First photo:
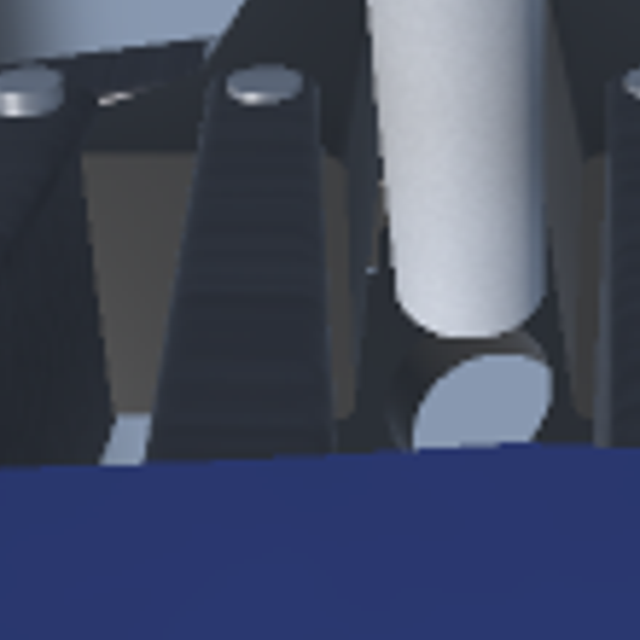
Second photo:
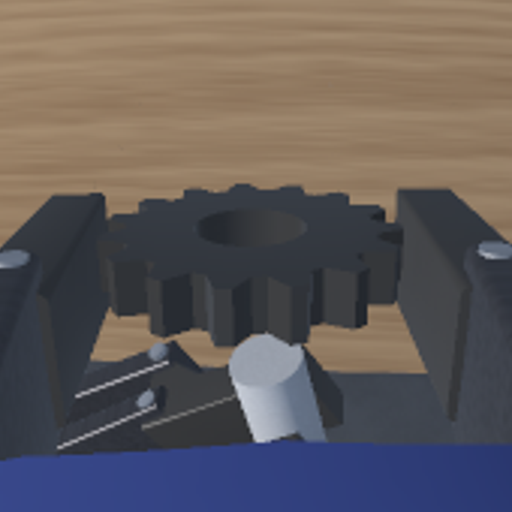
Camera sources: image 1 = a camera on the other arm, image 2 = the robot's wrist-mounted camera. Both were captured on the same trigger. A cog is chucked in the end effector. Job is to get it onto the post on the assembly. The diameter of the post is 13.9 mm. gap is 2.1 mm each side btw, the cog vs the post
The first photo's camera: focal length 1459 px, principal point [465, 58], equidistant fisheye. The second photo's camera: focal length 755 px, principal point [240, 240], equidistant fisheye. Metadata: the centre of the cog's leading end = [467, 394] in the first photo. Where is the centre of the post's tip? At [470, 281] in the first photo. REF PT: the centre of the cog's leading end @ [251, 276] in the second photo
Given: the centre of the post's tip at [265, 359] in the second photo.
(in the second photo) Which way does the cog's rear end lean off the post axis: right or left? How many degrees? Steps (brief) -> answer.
Leading end at [251, 276]
10 mm back along its center line: [250, 219]
If it were straight, that would be at [236, 227]
The difference has a component of 16.2 px right
At about 6.33 px/mm, that's 16.2 / 6.33 = 2.6 mm
Its rear end leans asin(2.6 / 10) = 15° that way, so its leading end points left
Answer: 15° right
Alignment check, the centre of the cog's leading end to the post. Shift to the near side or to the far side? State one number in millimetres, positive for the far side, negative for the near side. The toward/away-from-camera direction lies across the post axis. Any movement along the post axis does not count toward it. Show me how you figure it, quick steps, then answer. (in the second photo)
The second photo: leading end at [251, 276], post at [265, 359]
The first photo: leading end at [467, 394], post at [470, 281]
Let g be the gap along the axis, d the offset away from the second photo's camera, and s the offset to the right in the second photo
s ≈ 1.9 mm
In the second photo it looks 13.6 mm out along the axis: 0.73 g + 0.68 d - 0.01 s = 13.6
In the first photo it looks -0.9 mm across the axis (right is positive): 0.96 d + 0.3 s = -0.9
Solving: g = 20.1 mm, d = -1.5 mm
Answer: 1.5
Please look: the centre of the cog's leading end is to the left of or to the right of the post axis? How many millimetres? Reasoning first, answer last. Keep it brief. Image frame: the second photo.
Leading end at [251, 276], post at [265, 359]
Gap along the axis ≈ 20.1 mm
Pushed straight on, it lands at [277, 361]
Its miss has a component of 10.4 px right
Scale that way ≈ 5.52 px/mm
Offset = 10.4 / 5.52 = 1.9 mm
Answer: 1.9 mm right
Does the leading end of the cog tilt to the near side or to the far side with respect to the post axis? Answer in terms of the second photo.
near side
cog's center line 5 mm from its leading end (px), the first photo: [481, 413]
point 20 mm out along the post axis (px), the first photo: [477, 410]
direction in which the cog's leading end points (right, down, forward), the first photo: [-0.30, -0.60, -0.74]
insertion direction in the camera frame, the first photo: [-0.04, -0.77, -0.63]
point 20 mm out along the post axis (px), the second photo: [238, 275]
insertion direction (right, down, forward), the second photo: [0.24, 0.79, 0.56]
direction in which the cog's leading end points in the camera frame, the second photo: [0.02, 0.94, 0.35]
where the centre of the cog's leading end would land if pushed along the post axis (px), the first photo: [459, 264]
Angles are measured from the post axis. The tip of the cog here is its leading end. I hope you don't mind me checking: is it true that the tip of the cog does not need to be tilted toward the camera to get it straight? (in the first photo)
Yes
